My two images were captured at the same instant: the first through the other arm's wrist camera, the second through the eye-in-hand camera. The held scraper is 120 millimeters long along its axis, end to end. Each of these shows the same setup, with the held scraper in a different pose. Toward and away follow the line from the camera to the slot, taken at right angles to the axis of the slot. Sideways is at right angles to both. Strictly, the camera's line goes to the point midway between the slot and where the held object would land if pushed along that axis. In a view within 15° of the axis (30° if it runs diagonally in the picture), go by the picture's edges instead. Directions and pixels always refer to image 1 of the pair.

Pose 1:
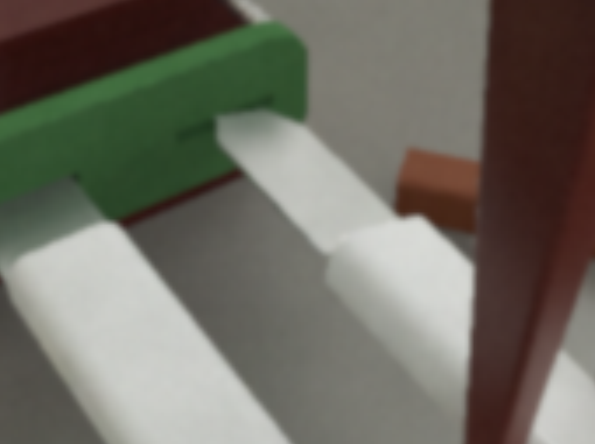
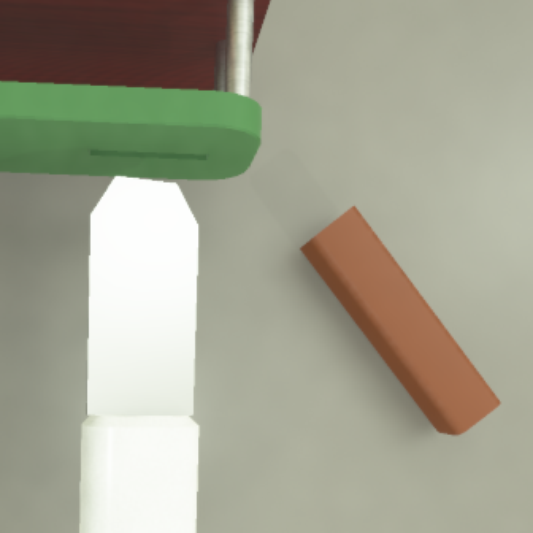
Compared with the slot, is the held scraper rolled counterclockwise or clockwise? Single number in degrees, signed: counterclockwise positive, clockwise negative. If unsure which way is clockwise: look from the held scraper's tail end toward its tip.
-18

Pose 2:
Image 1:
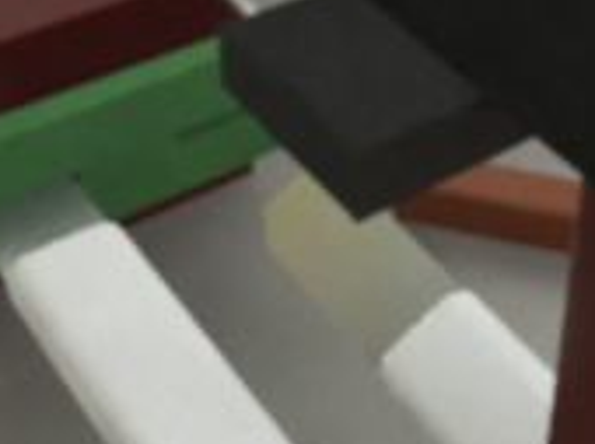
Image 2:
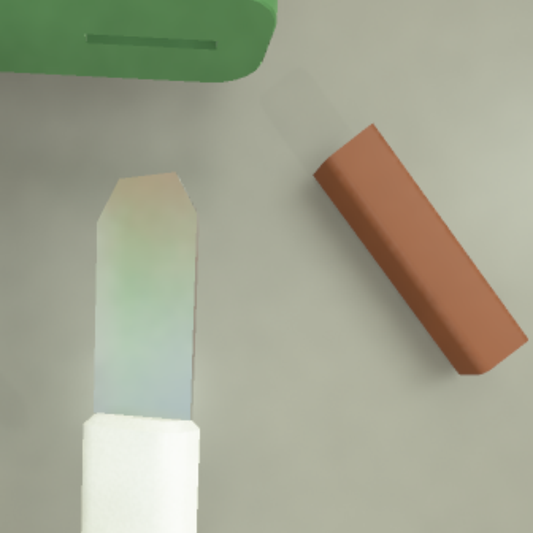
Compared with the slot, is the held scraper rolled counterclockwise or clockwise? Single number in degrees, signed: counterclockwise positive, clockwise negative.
30
